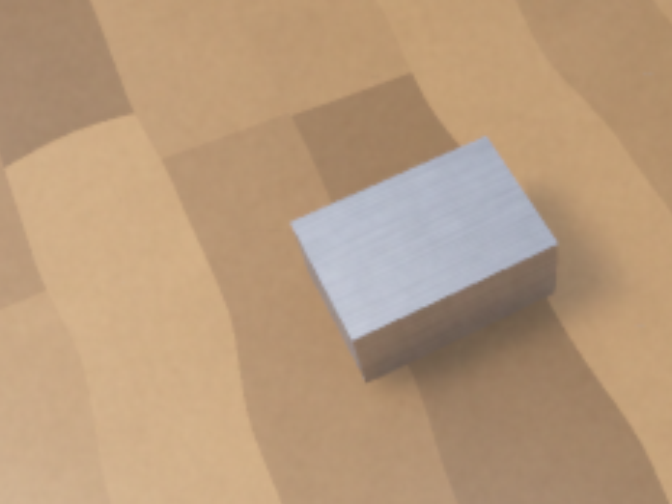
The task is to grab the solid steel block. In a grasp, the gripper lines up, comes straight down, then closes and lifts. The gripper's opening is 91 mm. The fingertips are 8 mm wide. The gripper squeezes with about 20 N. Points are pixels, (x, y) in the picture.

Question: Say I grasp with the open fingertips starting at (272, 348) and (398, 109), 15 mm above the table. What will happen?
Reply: It slips out as the fingers close.
